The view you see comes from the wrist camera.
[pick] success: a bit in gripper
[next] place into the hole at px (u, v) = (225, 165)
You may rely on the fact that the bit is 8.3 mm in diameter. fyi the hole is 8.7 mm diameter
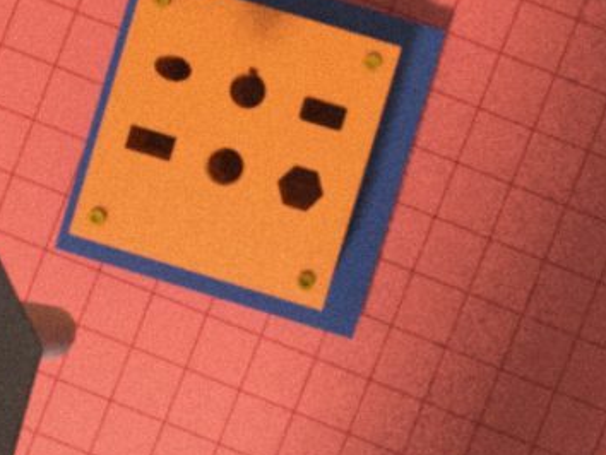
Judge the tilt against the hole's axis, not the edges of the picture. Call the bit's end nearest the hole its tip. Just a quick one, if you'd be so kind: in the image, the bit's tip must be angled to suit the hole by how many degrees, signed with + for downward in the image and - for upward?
-14°
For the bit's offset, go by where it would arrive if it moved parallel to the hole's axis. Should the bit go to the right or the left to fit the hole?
It should go to the right.
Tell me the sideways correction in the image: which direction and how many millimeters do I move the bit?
Right, 17.0 mm
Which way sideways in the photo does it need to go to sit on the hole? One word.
right
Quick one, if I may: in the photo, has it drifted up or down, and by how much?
Down, 24.3 mm
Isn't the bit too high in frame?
No
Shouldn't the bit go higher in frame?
Yes
